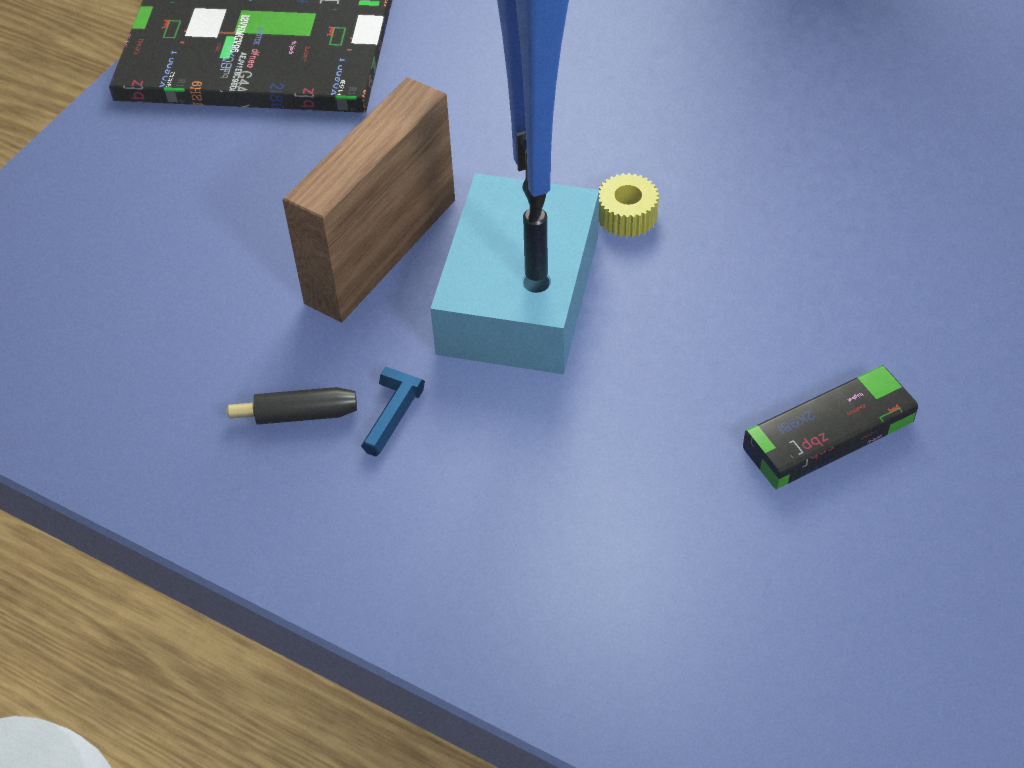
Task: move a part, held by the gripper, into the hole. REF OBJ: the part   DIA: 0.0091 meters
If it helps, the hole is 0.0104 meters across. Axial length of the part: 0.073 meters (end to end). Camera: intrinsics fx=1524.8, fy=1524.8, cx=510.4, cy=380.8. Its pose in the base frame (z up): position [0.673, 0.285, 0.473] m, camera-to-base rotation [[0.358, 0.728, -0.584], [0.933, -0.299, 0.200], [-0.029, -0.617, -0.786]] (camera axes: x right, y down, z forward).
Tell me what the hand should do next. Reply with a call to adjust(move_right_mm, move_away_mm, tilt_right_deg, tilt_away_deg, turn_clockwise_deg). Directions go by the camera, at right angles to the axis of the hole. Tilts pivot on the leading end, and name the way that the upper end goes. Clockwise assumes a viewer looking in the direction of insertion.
adjust(-0.1, -0.1, 0, 0, 0)
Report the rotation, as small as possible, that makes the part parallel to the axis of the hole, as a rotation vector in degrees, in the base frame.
[0, 0, 0]
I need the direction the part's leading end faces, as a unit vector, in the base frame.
[0.00, 0.00, -1.00]
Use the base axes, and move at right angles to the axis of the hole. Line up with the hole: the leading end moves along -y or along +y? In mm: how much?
0 mm
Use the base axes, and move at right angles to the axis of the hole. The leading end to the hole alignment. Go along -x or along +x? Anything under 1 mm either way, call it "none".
none
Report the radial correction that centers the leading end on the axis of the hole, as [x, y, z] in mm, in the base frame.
[0.1, -0.1, 0.0]
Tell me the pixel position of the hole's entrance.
[536, 281]
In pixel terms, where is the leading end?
[536, 273]
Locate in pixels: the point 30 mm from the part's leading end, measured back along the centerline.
[535, 219]
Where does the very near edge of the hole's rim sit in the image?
[536, 291]
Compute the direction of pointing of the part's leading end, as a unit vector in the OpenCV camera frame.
[0.03, 0.62, 0.79]
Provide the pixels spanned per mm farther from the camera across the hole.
1.9
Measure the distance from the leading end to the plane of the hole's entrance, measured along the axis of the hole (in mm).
5 mm
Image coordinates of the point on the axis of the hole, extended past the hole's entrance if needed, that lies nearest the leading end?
[536, 273]
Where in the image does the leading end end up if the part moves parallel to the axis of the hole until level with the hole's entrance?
[536, 281]
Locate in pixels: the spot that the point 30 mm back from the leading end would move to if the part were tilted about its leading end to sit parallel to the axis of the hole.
[535, 219]
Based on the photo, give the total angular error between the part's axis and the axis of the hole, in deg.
0°
